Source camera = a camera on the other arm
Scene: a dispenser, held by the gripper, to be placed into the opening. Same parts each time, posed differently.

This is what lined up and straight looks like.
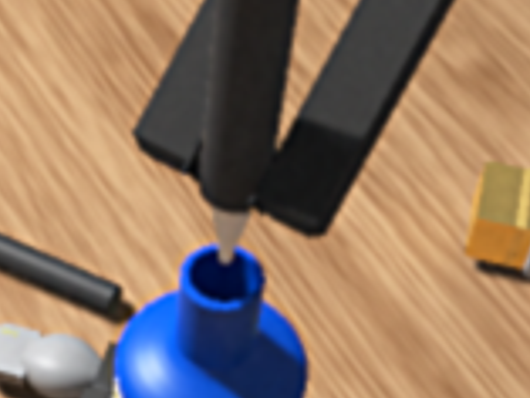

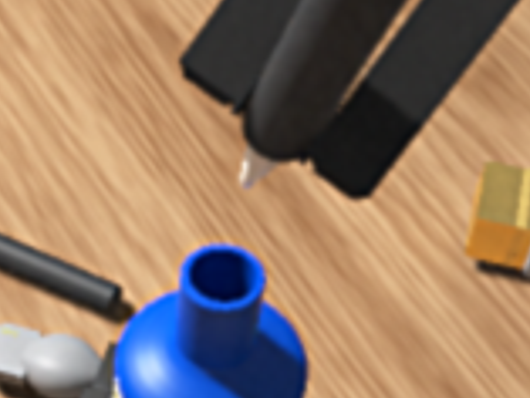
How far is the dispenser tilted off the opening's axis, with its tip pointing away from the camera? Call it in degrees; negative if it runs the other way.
13.9
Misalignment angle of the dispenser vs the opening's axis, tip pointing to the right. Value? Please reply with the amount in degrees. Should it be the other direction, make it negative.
-11.6

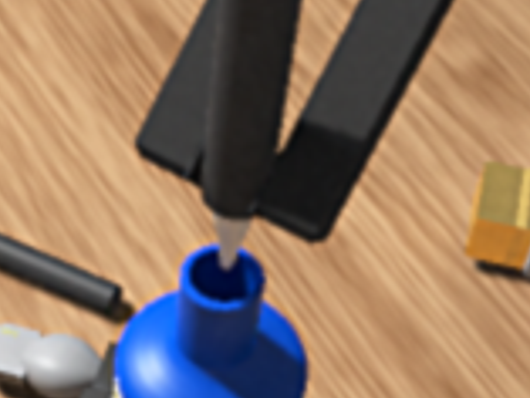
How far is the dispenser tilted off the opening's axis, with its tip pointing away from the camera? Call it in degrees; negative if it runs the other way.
0.1
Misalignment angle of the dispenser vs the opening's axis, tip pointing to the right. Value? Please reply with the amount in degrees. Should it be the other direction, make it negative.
0.0

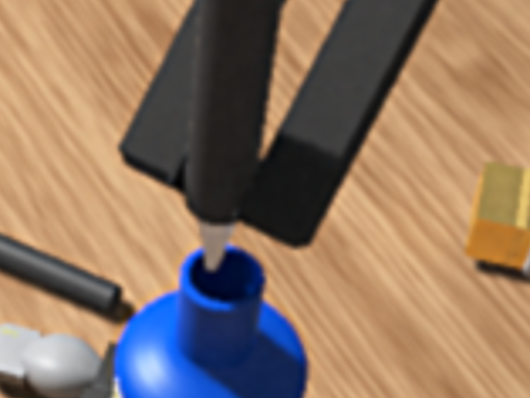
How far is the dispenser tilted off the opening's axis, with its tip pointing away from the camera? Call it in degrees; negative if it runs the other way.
1.5
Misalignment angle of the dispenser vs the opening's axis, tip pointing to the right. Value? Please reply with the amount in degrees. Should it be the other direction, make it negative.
0.1

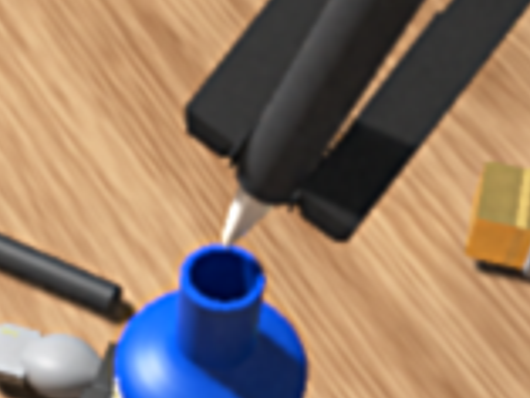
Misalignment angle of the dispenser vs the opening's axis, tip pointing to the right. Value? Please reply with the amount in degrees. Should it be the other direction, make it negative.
-16.8

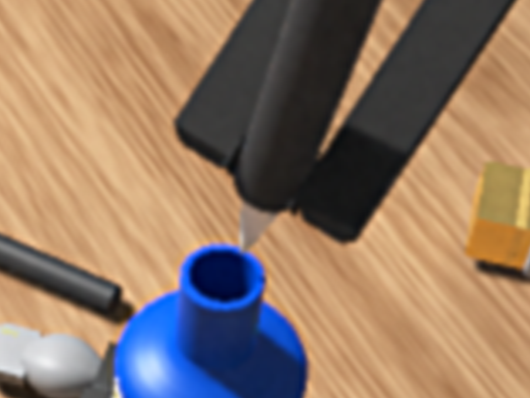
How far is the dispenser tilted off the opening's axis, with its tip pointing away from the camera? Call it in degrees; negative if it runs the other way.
3.4
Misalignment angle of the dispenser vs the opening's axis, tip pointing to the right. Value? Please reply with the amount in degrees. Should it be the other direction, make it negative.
-7.5

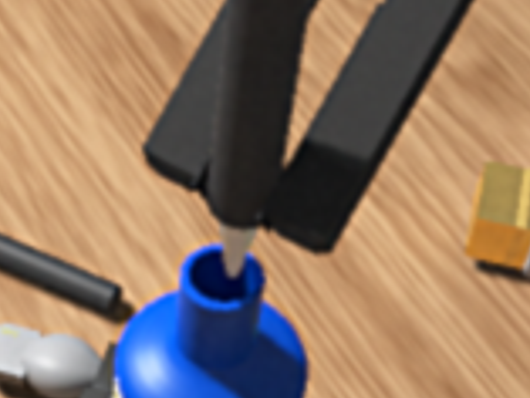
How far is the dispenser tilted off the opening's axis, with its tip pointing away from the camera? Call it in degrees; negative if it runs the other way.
0.0
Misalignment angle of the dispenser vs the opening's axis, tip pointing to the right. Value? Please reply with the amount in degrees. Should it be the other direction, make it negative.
0.0
